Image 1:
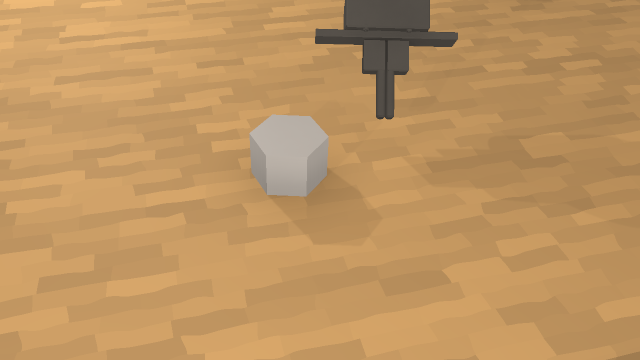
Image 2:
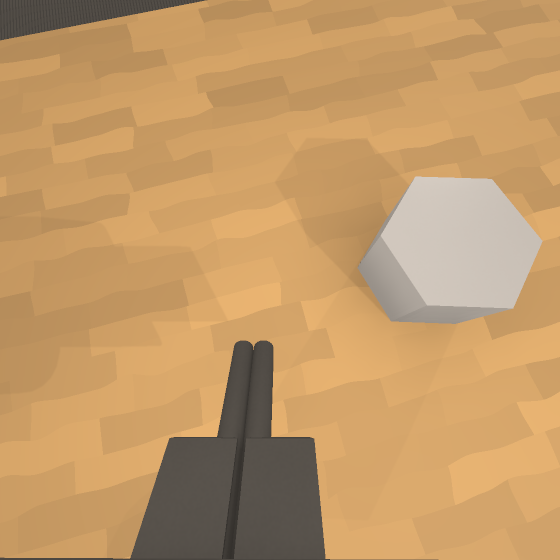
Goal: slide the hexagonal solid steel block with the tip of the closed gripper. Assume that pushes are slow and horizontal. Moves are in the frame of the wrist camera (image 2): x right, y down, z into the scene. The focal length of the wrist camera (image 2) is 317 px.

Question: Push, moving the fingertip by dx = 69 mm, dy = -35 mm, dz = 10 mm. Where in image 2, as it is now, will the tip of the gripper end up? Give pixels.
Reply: (432, 255)

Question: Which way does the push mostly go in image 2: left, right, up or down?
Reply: right

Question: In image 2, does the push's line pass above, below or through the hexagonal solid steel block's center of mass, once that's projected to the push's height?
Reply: Through it

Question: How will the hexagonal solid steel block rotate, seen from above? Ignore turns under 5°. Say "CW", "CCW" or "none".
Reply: none

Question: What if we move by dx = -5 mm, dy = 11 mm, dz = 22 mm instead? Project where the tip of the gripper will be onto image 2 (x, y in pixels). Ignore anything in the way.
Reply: (247, 363)

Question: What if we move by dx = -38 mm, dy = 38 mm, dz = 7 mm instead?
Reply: (157, 444)
